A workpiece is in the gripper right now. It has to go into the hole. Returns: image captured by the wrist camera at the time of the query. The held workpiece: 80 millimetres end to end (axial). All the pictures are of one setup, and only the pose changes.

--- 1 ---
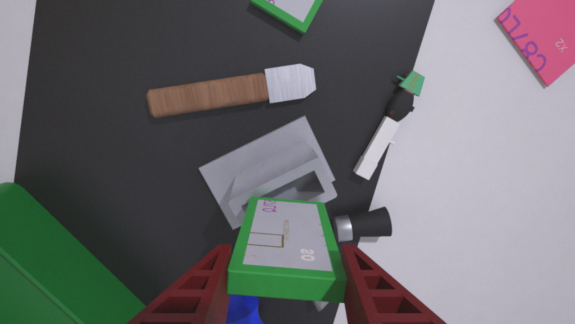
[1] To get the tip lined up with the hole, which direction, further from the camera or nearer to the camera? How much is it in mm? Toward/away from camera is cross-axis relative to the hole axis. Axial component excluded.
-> 3 mm nearer
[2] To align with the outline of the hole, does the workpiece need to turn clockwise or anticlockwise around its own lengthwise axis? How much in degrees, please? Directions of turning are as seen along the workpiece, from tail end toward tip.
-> 31° anticlockwise
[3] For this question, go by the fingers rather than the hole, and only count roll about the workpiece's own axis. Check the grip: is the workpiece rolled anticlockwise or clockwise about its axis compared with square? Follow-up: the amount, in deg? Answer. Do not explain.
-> 5° clockwise
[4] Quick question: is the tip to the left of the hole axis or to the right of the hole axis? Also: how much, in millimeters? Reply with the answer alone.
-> 1 mm right
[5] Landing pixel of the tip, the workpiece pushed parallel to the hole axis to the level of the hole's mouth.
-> (286, 204)
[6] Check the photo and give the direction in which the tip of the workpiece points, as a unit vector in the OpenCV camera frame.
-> [0.00, -0.20, 0.98]
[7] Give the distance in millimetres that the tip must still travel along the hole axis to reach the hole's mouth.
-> 4 mm

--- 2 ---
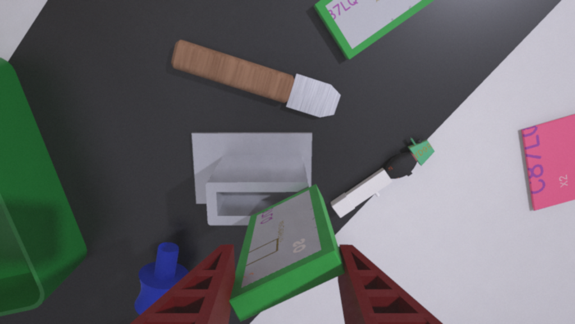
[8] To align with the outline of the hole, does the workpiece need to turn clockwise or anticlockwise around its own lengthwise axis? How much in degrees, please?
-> 27° clockwise
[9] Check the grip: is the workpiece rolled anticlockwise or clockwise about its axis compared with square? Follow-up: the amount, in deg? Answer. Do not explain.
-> 27° anticlockwise
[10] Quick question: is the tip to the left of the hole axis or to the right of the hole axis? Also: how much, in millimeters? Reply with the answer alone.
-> 15 mm right
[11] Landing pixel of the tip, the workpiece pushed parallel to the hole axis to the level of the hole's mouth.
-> (286, 204)
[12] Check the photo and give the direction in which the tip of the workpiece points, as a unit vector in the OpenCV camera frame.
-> [0.00, -0.20, 0.98]
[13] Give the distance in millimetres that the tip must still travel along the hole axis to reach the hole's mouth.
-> 3 mm

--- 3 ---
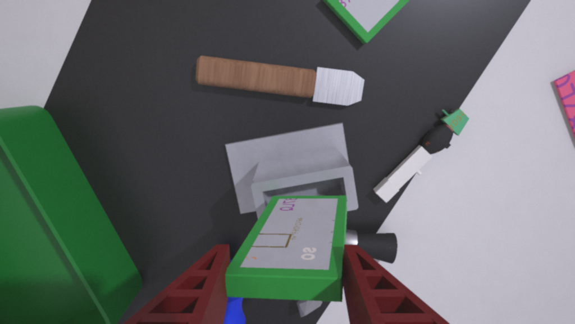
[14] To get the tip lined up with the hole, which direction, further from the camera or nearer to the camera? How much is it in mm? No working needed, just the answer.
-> 3 mm nearer
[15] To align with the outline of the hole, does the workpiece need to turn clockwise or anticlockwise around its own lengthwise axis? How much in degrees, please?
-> 7° anticlockwise
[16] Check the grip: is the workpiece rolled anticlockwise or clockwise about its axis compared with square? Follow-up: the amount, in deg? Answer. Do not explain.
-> 4° anticlockwise
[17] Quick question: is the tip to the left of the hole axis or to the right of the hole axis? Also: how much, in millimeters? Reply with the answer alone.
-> 2 mm right
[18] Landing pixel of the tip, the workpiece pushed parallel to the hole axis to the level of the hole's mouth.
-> (309, 200)
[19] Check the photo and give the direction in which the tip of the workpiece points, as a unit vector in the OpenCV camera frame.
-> [0.17, -0.23, 0.96]
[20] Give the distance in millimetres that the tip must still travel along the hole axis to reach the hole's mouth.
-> 4 mm
